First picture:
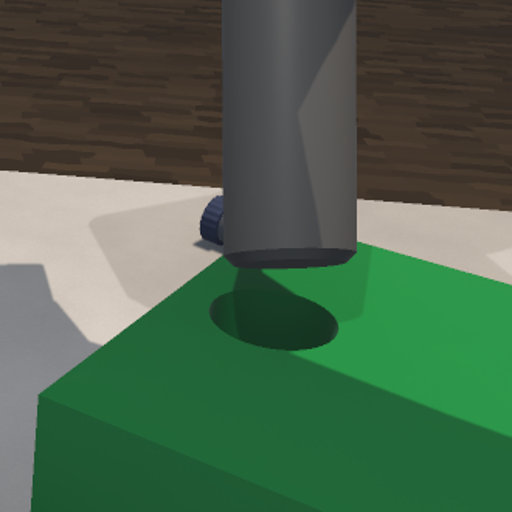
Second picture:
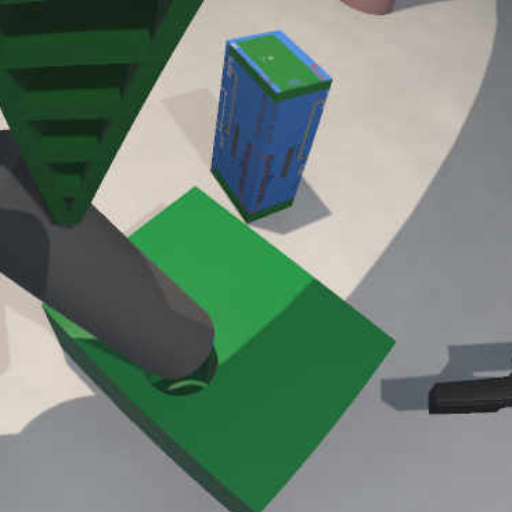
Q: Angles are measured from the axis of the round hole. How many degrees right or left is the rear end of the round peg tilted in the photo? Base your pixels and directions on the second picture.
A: 31° left.
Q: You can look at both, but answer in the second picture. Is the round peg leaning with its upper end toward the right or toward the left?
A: Its upper end is leaning toward the left.
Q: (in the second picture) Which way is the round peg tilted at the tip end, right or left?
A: Right
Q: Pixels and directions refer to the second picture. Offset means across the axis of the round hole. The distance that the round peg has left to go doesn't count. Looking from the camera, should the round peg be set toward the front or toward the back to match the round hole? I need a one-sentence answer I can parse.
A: It should be set toward the front.
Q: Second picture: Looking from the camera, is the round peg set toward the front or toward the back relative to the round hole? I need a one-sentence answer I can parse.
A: It is set toward the back.
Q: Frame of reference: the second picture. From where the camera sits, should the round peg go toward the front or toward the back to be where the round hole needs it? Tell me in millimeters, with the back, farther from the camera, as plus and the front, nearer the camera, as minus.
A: -1.2 mm
